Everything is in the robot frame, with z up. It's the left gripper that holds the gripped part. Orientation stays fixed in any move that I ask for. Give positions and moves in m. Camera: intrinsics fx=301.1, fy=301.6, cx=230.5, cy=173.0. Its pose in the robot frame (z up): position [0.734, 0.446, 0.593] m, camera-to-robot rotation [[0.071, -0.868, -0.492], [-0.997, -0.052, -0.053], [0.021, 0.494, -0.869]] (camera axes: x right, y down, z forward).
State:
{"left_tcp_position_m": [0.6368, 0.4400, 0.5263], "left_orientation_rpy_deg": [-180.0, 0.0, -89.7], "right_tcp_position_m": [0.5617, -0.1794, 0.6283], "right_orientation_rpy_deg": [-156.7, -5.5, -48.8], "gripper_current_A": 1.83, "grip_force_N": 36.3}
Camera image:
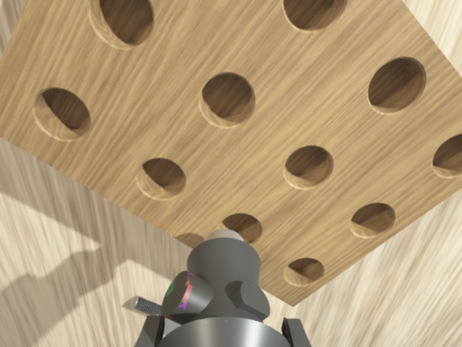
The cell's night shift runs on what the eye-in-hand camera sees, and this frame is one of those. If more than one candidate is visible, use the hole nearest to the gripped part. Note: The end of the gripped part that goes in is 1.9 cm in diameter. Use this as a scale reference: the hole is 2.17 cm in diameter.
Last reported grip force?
36.3 N

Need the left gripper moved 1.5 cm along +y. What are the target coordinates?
[0.6368, 0.4550, 0.5263]
